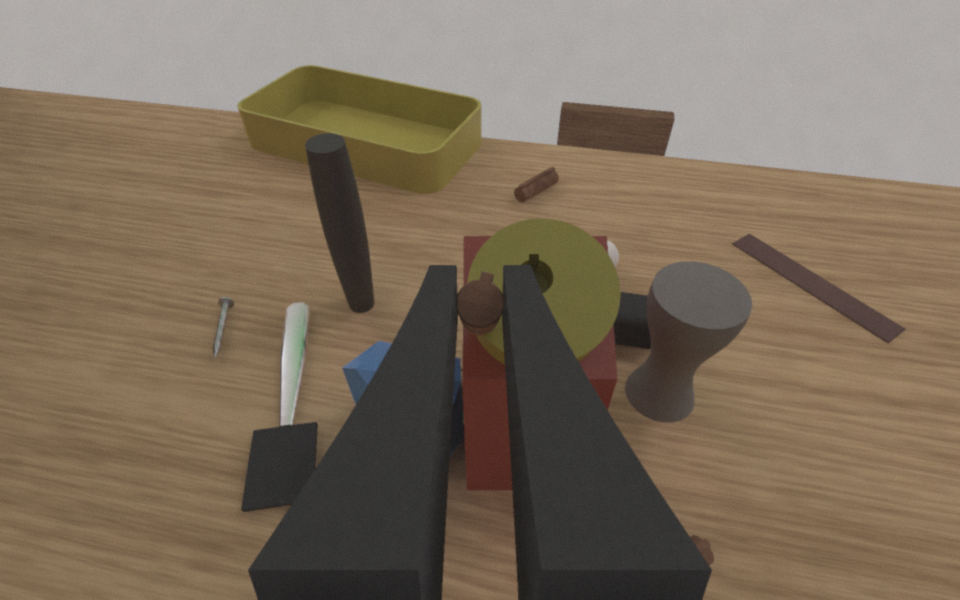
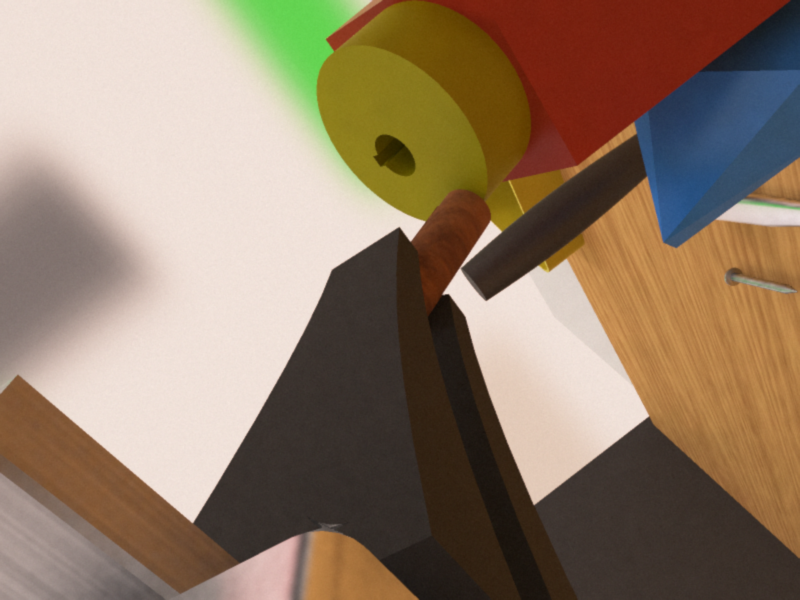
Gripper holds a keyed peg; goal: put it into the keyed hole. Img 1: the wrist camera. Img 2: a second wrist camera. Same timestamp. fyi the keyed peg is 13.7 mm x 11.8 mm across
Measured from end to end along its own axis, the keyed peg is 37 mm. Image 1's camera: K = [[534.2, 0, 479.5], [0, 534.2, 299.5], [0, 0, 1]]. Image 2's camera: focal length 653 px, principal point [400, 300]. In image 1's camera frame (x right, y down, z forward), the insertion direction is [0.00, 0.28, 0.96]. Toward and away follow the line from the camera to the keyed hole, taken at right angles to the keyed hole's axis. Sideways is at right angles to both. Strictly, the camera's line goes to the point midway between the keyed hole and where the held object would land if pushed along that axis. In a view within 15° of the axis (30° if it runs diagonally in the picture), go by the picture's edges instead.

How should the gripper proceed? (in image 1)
Tilt the keyed peg's back end 10 degrees away from the camera, pivoting on its leading end. Twist it 14 degrees counterclockwise, as seen from its back end. Shift the keyed peg 14.9 mm right and 16.2 mm away from the camera. Then slide it straight in.
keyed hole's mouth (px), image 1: [534, 276]
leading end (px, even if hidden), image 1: [479, 316]
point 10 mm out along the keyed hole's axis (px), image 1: [537, 266]
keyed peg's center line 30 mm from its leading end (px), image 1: [479, 306]
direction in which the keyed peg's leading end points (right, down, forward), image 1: [0.00, 0.12, 0.99]
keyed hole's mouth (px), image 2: [395, 155]
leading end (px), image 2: [468, 209]
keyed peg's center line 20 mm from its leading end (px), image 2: [428, 265]
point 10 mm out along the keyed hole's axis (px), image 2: [369, 181]
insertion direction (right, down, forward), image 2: [0.59, -0.69, 0.42]
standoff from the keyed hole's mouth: 1.1 mm
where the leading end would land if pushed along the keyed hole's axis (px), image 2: [470, 206]
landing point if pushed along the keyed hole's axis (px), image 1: [479, 317]
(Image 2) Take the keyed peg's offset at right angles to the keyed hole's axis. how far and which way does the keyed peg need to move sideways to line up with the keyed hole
21.1 mm left
